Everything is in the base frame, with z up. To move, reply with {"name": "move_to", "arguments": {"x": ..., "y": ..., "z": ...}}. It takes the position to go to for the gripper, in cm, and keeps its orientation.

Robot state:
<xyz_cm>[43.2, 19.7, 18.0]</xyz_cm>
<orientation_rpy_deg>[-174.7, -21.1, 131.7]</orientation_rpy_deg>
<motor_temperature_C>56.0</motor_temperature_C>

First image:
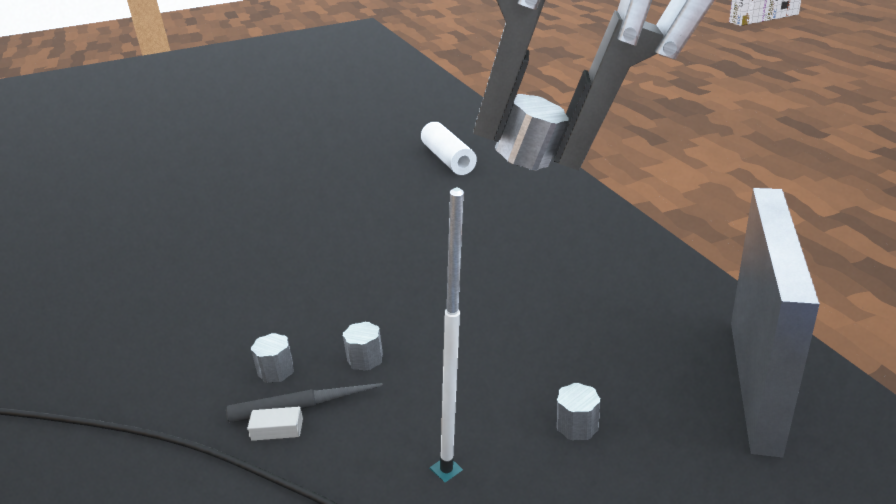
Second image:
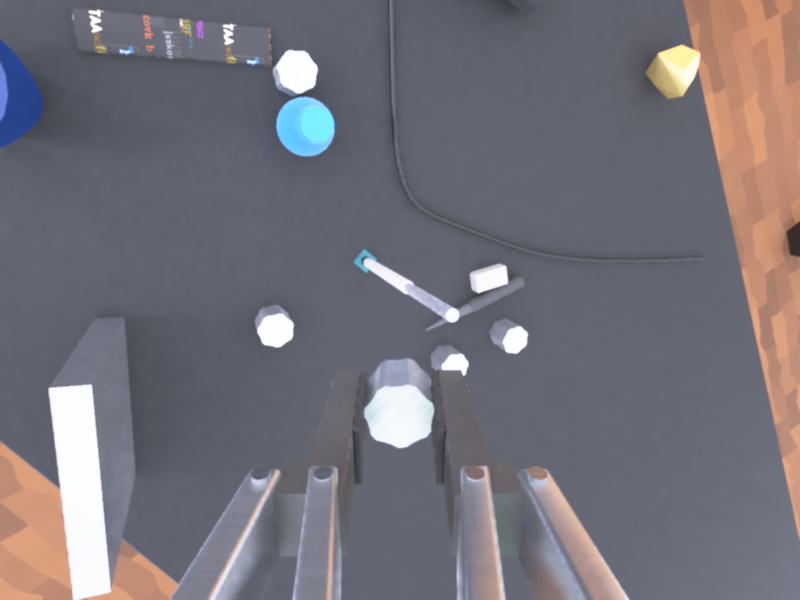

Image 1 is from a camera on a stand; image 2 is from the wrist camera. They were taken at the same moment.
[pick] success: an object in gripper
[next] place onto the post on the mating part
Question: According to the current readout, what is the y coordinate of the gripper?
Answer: 19.7 cm
